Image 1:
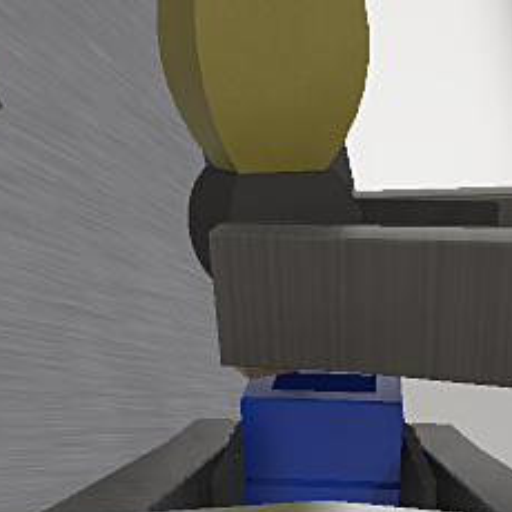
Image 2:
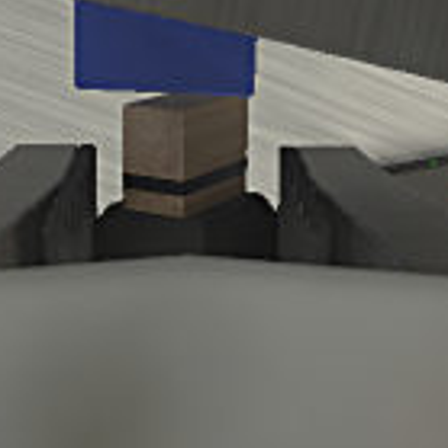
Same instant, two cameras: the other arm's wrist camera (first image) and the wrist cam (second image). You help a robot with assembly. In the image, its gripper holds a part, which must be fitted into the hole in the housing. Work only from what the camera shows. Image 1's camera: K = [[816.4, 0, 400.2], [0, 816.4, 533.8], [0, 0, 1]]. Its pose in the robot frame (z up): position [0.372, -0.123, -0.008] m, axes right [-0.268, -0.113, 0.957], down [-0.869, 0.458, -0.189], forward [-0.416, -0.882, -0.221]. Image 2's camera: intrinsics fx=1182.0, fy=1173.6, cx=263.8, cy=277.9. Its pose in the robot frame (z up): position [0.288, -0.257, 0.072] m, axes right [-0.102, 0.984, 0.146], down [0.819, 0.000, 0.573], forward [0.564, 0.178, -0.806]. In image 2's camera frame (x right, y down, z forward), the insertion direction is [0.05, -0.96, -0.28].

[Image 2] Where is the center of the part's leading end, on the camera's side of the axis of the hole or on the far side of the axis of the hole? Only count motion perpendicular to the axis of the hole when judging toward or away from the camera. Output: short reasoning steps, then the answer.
Image 2: leading end at [186, 98], hole at [169, 78]
Image 1: leading end at [281, 365], hole at [325, 382]
Let g be the gap along the axis, d the offset away from image 2's camera, and s the offset to the right in image 2
s ≈ 2.0 mm
In image 2 it looks 2.1 mm out along the axis: 0.99 g - 0.12 d = 2.1
In image 1 it looks -6.6 mm across the axis (right is positive): -1.0 d - 0.09 s = -6.6
Solving: g = 2.9 mm, d = 6.4 mm
Answer: Far side
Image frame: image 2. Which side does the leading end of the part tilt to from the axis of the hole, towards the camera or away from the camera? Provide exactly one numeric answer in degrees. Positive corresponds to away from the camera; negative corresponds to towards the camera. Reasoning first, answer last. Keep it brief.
Leading end at [186, 98]
10 mm back along its center line: [187, 184]
If it were straight, that would be at [184, 185]
The difference has a component of 0.5 px away from the camera
At about 1.83 px/mm, that's 0.5 / 1.83 = 0.3 mm
Its rear end leans asin(0.3 / 10) = 2° that way, so its leading end points towards the camera
Answer: -2
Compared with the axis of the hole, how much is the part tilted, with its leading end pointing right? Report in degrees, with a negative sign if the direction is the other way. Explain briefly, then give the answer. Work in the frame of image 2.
Leading end at [186, 98]
10 mm back along its center line: [187, 184]
If it were straight, that would be at [184, 185]
The difference has a component of 2.9 px right
At about 8.73 px/mm, that's 2.9 / 8.73 = 0.3 mm
Its rear end leans asin(0.3 / 10) = 2° that way, so its leading end points left
Answer: -2
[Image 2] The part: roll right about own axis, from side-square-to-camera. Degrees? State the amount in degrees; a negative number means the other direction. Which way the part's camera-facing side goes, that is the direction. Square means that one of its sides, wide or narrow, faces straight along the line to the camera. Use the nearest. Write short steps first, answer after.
Across its leading end, its midline runs from [158, 95] to [215, 101]
Square to the camera, that would run from [153, 98] to [220, 98]
So it's rolled about 31° left
Answer: -31
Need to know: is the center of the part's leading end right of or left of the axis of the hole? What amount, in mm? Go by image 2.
Right, 2.0 mm
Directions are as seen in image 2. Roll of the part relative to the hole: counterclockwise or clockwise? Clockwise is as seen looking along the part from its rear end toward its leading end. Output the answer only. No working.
Counterclockwise
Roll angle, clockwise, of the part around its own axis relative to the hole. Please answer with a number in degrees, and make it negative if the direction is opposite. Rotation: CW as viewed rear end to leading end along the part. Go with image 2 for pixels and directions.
-30
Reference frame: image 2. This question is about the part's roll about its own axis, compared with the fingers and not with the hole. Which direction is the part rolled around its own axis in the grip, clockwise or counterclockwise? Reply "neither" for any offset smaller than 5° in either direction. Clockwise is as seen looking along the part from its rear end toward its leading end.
Counterclockwise
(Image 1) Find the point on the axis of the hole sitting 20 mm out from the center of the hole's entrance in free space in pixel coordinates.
[325, 247]
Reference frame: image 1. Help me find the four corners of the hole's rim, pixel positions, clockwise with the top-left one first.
[277, 371], [376, 375], [376, 393], [270, 389]
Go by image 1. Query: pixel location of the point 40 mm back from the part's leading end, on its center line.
[264, 61]
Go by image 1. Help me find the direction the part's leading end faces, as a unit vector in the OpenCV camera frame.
[-0.02, 0.87, 0.49]
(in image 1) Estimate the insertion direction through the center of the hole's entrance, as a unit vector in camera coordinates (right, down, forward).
[-0.04, 0.88, 0.46]
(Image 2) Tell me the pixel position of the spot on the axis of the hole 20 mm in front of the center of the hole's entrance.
[164, 258]
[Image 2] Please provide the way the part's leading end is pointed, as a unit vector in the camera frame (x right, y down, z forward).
[0.02, -0.95, -0.31]
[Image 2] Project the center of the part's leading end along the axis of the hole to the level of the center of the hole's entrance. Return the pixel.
[187, 72]
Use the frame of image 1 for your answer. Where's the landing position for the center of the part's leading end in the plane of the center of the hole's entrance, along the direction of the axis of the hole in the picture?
[282, 384]
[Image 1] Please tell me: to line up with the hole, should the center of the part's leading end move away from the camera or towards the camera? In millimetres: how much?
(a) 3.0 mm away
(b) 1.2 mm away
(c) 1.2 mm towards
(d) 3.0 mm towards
b
